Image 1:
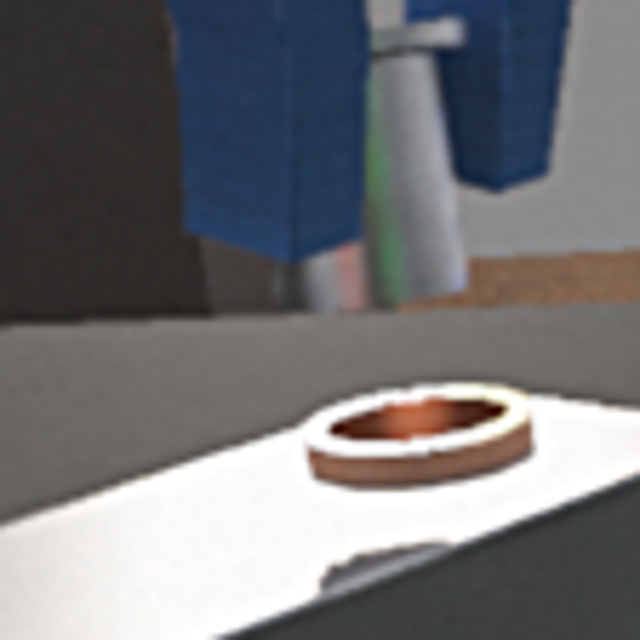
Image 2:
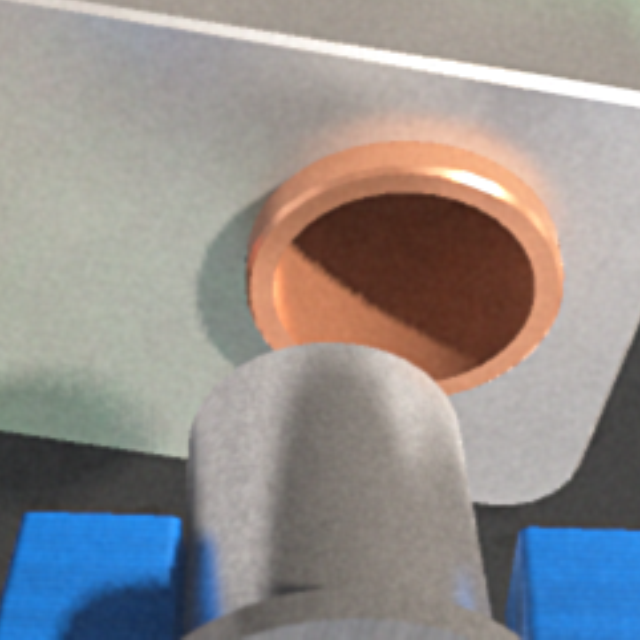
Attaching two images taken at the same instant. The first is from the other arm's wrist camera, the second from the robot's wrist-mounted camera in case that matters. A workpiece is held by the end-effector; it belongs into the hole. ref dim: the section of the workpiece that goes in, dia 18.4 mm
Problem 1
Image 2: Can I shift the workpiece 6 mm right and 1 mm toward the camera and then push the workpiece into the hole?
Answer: No. Swing the workpiece's tail end 3° left and 4° away from the camera, pivoting on its leading end. Then make that move, and guide it straight in.
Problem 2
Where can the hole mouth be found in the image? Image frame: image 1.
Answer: (417, 418)
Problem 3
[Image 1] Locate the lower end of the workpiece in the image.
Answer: (373, 298)
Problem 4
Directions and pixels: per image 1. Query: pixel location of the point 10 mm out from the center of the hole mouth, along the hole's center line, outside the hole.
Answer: (404, 321)
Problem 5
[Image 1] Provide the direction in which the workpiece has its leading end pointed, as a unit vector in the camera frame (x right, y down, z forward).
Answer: [0.15, 0.99, 0.09]
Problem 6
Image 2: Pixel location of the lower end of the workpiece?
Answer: (324, 447)
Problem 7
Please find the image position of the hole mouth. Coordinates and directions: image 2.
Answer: (403, 292)
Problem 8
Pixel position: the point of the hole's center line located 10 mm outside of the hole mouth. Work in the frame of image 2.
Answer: (409, 394)
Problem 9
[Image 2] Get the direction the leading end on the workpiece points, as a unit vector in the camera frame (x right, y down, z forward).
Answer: [-0.01, -0.49, 0.87]
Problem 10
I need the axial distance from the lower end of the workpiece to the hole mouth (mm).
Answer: 14 mm
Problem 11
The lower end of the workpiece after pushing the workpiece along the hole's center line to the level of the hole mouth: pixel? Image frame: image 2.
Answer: (324, 304)
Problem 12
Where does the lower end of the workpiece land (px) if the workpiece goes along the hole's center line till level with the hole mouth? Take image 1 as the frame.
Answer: (391, 435)
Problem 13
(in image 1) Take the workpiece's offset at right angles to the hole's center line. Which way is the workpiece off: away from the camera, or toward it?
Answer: toward
